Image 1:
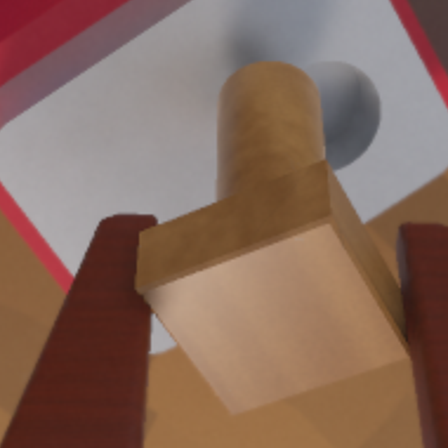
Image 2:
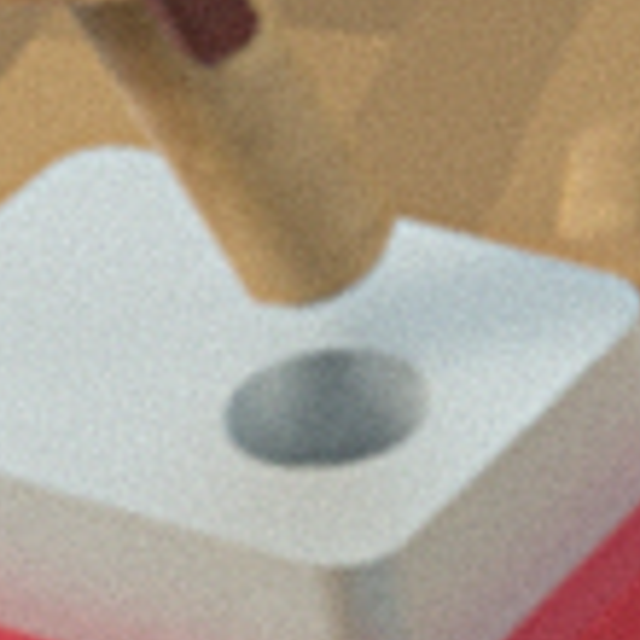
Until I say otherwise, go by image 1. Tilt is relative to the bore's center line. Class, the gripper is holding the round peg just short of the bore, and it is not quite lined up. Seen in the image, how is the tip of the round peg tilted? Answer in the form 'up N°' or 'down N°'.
up 16°
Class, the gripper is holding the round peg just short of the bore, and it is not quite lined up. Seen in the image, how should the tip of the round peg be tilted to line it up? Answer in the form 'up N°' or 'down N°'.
down 16°
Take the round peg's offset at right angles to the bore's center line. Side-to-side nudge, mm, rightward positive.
10.0 mm
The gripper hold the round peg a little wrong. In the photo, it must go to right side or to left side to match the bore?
Right side
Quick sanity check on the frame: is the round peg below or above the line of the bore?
Above
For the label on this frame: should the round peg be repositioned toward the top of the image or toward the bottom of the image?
Bottom
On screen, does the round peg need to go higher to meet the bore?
No
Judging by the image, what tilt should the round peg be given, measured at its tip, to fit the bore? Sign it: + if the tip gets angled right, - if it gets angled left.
-13°
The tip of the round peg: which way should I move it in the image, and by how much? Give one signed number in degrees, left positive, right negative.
13°
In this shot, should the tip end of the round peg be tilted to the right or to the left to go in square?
It should be tilted to the left.
